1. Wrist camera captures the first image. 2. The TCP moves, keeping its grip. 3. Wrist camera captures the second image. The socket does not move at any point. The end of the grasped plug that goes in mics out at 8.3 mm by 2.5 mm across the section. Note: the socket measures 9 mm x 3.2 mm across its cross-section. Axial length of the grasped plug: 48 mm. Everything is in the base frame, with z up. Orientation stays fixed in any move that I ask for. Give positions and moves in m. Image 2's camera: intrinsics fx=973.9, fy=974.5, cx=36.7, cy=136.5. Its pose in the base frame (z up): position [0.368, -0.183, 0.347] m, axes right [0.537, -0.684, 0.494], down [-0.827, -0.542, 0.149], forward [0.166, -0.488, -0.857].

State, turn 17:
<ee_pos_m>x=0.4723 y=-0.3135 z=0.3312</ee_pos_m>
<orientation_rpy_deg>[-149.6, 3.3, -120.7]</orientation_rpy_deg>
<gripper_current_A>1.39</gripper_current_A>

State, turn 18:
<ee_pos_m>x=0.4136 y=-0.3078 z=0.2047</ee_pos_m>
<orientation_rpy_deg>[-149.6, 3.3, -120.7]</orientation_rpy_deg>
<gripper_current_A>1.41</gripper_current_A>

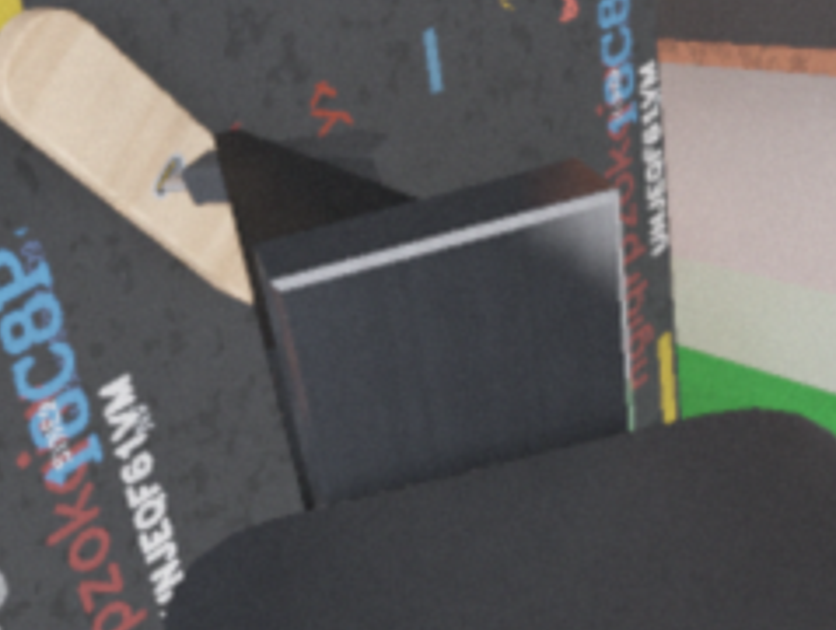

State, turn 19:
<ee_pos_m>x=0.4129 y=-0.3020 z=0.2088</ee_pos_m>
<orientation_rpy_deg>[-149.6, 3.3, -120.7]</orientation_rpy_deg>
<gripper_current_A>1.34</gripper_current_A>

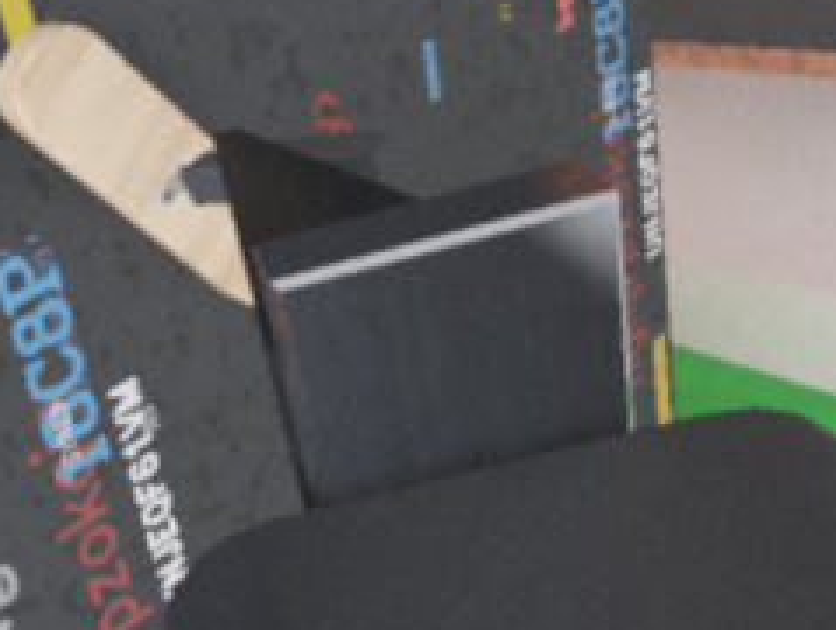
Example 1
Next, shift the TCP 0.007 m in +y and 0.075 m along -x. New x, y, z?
x=0.3379 y=-0.2950 z=0.2088

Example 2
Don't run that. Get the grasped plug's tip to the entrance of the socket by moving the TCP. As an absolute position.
x=0.4140 y=-0.3078 z=0.2020
